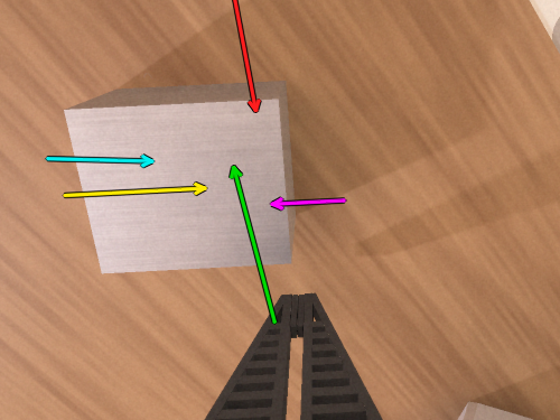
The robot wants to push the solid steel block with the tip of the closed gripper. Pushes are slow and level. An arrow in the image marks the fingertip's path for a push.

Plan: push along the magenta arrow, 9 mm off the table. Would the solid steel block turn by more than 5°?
Yes
